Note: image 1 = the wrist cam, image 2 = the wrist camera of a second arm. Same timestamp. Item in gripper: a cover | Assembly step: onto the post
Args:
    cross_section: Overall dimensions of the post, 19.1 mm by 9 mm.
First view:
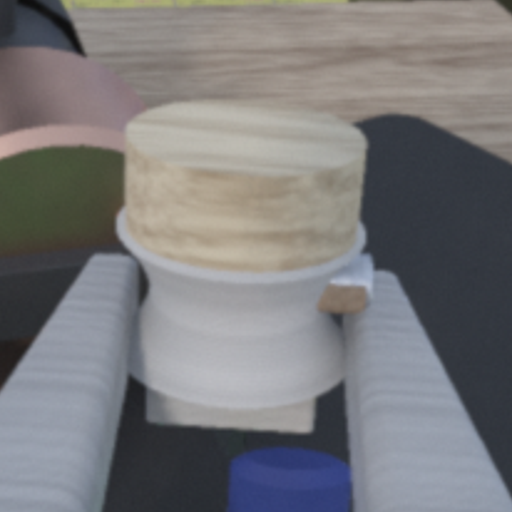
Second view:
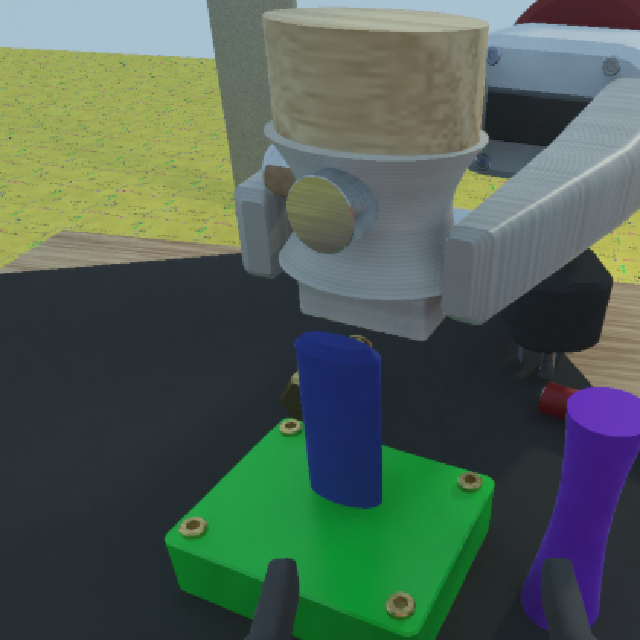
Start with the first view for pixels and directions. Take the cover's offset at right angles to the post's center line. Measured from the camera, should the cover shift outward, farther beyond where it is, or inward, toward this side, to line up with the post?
Inward
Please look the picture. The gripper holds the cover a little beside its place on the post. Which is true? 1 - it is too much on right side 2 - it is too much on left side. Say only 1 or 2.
2
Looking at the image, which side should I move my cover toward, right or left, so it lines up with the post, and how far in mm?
Right, 10.1 mm
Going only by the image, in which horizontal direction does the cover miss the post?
Leftward
